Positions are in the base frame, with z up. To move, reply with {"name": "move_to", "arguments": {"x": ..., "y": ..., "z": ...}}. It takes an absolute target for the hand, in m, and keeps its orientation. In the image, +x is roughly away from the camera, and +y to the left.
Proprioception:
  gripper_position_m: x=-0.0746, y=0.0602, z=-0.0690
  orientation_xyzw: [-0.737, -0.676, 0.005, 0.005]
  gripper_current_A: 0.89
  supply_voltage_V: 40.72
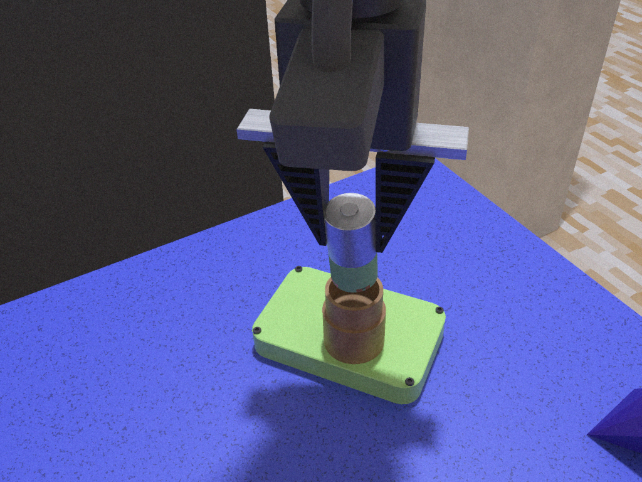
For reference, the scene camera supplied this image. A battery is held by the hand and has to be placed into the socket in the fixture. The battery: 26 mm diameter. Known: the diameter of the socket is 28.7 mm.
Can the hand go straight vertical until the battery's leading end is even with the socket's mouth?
{"name": "move_to", "arguments": {"x": -0.0746, "y": 0.0602, "z": -0.0800}}
